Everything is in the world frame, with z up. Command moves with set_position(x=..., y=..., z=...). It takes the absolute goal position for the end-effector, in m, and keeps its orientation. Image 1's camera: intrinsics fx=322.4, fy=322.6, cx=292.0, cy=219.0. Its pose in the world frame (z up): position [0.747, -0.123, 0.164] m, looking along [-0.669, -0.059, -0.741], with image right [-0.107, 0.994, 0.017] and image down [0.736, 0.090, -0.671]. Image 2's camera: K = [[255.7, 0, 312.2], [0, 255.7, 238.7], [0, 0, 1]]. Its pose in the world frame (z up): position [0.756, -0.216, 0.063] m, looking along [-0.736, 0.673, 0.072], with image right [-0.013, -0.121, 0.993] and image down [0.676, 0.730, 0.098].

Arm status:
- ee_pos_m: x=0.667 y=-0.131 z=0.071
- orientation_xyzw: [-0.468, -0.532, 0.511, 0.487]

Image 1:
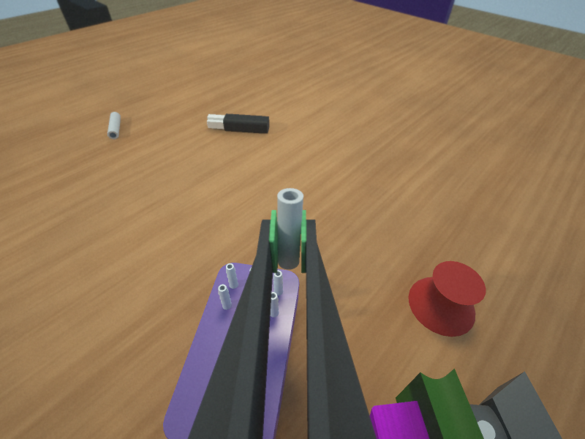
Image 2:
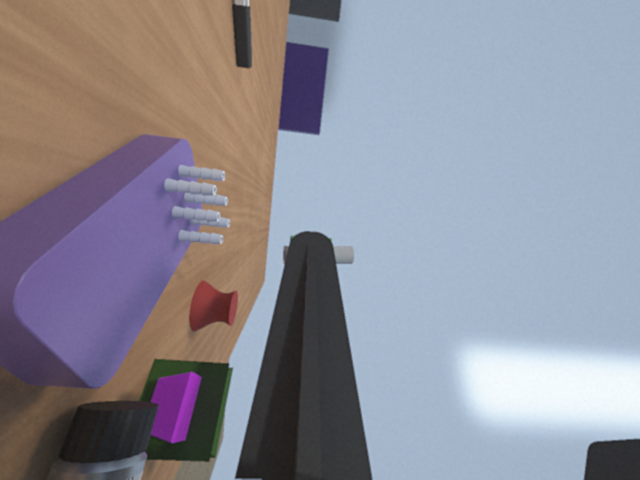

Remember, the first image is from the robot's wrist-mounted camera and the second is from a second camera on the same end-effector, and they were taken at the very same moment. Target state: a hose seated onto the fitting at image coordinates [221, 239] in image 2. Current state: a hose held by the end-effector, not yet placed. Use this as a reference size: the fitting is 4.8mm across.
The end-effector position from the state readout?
x=0.667 y=-0.131 z=0.071
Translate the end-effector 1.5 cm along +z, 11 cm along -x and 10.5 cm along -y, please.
set_position(x=0.557, y=-0.236, z=0.086)
